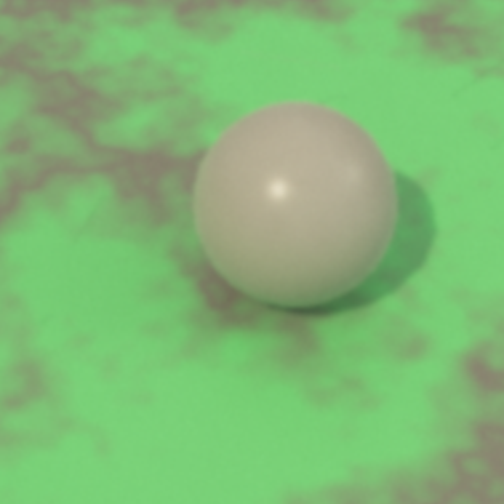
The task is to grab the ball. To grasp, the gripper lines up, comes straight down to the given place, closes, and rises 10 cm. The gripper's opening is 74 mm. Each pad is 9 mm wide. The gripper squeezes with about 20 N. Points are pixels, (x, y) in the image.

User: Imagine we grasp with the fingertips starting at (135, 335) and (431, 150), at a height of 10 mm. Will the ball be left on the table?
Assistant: No.
